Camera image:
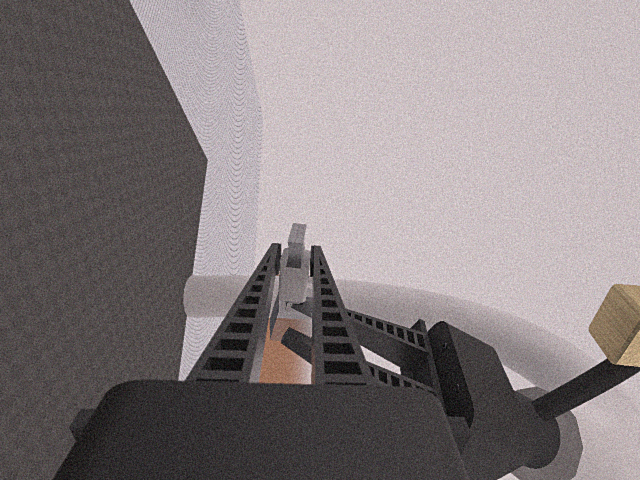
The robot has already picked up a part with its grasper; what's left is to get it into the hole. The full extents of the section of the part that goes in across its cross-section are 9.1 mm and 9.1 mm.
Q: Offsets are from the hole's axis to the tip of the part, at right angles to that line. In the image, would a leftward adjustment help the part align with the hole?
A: No
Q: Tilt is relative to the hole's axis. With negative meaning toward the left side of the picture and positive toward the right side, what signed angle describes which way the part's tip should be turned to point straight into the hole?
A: +2°
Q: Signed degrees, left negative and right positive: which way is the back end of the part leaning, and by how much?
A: +2°
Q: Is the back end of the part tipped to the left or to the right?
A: right
